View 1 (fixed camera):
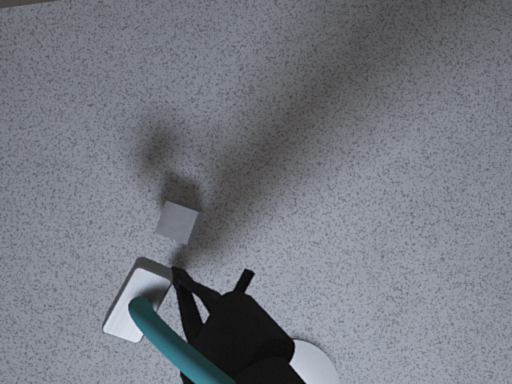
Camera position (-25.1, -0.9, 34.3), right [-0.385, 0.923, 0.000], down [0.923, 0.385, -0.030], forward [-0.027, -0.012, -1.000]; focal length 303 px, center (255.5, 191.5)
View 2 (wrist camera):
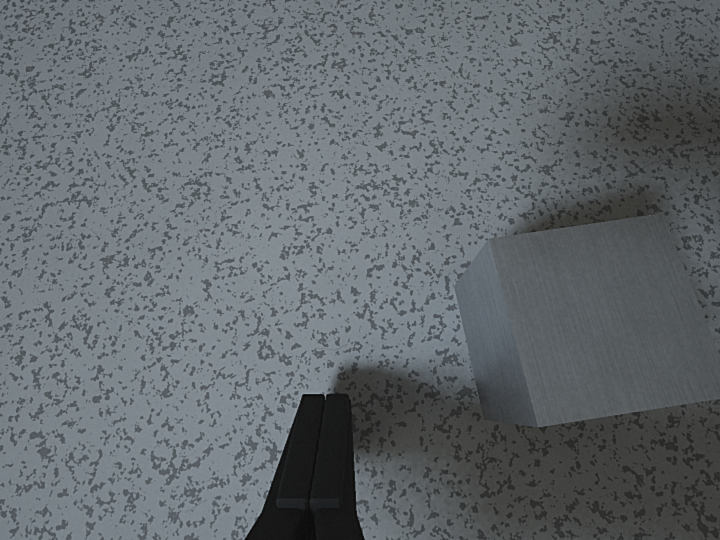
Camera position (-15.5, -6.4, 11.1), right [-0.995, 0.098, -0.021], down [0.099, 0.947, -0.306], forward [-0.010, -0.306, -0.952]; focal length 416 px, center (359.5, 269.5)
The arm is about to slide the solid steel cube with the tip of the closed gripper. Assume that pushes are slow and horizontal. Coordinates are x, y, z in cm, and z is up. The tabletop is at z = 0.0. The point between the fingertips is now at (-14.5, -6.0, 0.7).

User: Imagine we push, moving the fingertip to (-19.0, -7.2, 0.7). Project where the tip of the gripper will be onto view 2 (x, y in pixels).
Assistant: (506, 352)

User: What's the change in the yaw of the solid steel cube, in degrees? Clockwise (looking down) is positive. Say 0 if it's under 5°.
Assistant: 0
